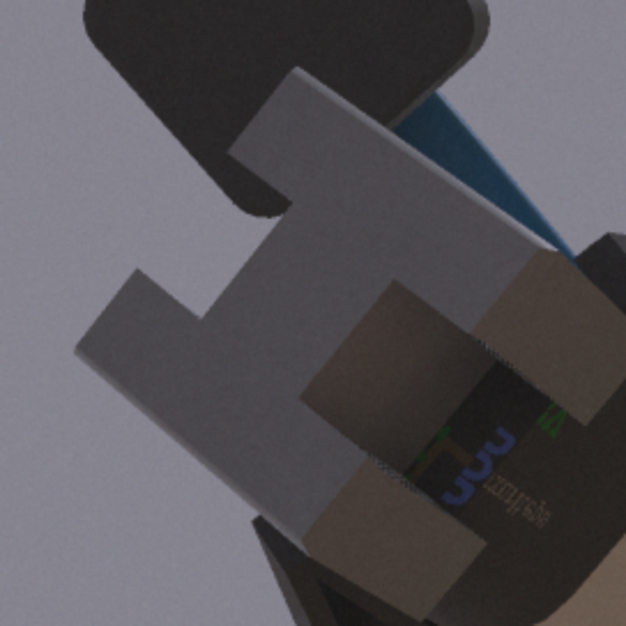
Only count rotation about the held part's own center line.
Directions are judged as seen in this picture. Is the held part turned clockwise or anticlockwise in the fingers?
anticlockwise
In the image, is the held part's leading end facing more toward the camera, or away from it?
toward
